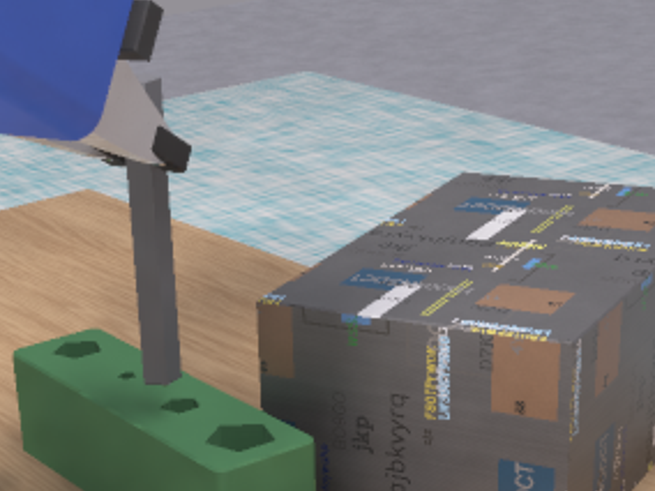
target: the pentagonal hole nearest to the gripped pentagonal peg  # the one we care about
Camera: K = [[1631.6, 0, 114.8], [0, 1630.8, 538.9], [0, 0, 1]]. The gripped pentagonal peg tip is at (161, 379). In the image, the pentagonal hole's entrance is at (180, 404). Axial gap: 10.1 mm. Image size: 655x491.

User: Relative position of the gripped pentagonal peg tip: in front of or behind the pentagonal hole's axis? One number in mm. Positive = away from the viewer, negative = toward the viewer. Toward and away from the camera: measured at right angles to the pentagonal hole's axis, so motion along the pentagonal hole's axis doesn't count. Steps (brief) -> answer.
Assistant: Tip at (161, 379), pentagonal hole at (180, 404)
Gap along the axis ≈ 10.1 mm
Pushed straight in, it lands at (163, 412)
Its miss has a component of 6.5 px toward the viewer
Scale that way ≈ 1.34 px/mm
Offset = 6.5 / 1.34 = 4.9 mm
Answer: -4.9
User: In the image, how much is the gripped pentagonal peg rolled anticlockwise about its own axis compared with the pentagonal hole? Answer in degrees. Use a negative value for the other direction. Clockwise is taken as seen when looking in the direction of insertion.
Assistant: 22
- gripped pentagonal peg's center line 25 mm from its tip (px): (154, 295)
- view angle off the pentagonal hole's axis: 68°
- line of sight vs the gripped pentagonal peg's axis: 68°
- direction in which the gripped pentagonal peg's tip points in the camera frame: [0.08, 0.89, 0.45]
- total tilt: 0°
